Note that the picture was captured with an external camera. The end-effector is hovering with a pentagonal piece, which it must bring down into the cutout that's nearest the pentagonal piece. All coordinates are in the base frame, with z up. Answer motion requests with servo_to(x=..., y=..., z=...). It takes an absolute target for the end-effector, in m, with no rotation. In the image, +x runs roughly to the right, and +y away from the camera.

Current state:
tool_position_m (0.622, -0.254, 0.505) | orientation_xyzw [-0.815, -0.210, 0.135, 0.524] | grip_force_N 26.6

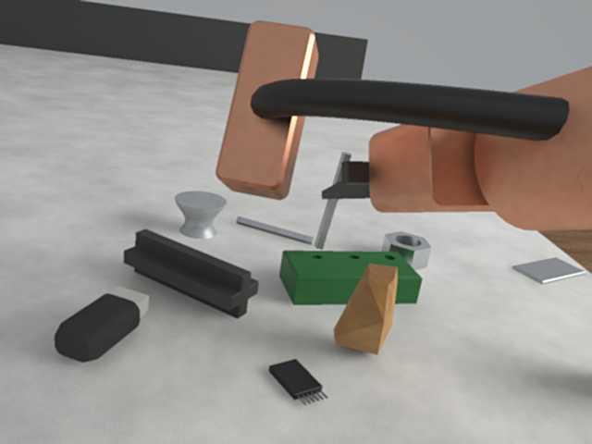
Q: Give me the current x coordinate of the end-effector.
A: 0.622 m
